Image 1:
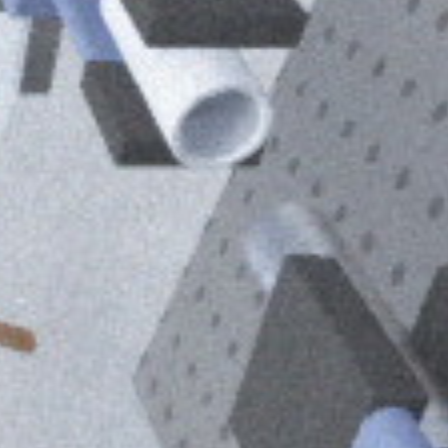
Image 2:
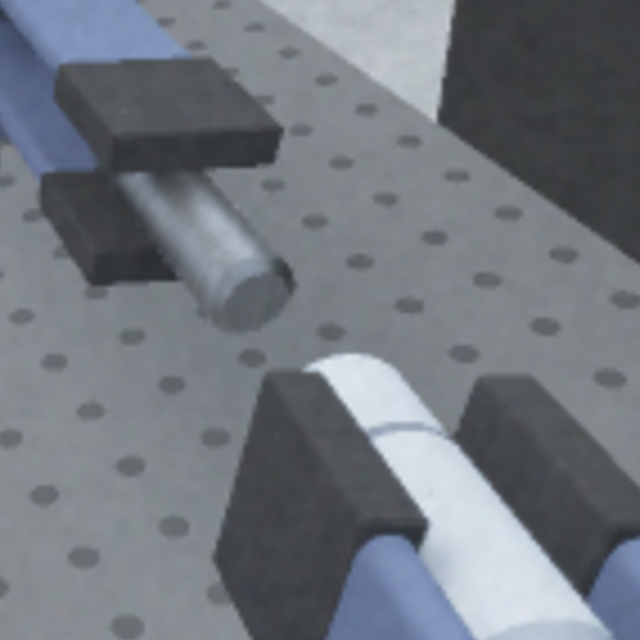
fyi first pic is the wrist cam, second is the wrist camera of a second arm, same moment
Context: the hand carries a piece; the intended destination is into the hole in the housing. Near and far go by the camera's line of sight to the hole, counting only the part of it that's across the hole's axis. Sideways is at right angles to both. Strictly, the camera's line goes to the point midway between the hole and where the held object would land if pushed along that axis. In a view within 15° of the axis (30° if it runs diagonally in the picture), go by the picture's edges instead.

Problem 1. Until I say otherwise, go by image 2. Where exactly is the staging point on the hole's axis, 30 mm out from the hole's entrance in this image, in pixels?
(246, 289)
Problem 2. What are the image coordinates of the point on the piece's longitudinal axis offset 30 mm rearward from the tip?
(167, 192)
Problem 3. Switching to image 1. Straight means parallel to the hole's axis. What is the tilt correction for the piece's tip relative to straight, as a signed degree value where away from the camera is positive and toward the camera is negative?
-7.7°
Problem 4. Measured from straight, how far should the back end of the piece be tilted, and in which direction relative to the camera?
7.7°, away from the camera
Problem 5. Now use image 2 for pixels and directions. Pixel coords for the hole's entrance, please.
(333, 415)
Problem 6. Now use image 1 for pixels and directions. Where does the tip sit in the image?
(284, 235)
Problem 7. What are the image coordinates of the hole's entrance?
(222, 127)
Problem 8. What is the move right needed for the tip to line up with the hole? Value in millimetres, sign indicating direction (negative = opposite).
0.1
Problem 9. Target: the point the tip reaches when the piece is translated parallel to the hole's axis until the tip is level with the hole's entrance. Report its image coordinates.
(221, 128)
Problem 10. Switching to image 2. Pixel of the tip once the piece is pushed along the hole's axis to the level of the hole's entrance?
(334, 414)
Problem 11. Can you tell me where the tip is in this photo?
(255, 302)
